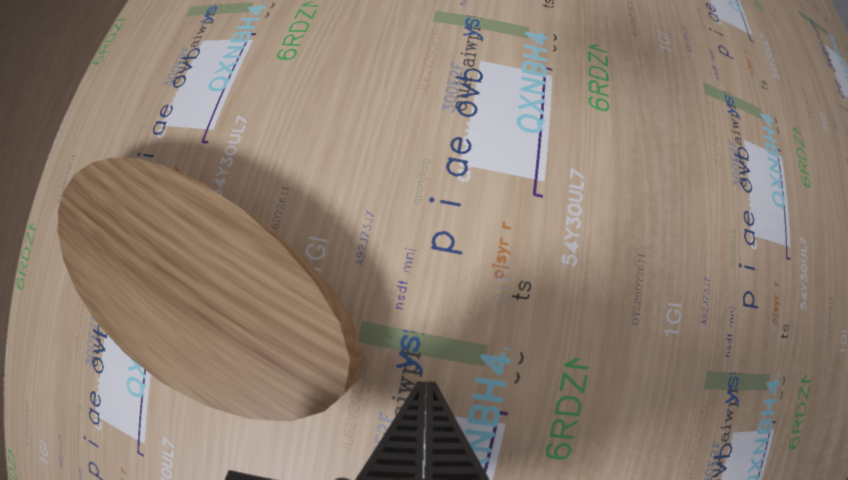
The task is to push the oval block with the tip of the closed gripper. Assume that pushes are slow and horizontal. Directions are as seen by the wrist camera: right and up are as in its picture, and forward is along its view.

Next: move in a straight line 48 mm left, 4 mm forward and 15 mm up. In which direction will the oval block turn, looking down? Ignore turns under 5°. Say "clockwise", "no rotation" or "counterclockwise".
no rotation

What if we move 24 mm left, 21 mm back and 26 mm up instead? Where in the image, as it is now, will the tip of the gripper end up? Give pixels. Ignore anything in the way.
(342, 326)

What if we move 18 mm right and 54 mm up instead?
(481, 231)
